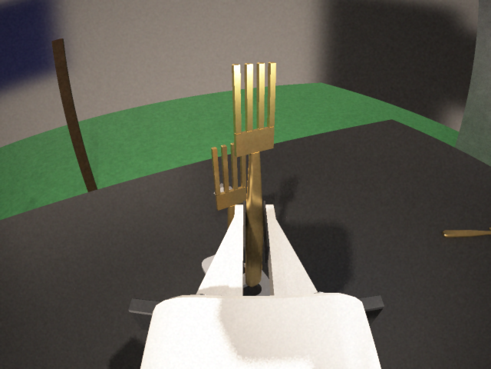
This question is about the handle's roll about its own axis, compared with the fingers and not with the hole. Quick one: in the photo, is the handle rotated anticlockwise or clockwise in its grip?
It's rotated anticlockwise in its grip.
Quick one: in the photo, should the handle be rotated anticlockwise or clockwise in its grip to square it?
It should be rotated clockwise in its grip.
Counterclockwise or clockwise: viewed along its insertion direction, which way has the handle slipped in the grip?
It has slipped counterclockwise in the grip.
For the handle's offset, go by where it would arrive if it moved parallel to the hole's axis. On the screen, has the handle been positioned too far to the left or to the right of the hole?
It has been positioned too far to the right.
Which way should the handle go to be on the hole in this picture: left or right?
left
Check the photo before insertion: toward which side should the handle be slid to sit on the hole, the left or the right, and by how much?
The left, 2.4 mm
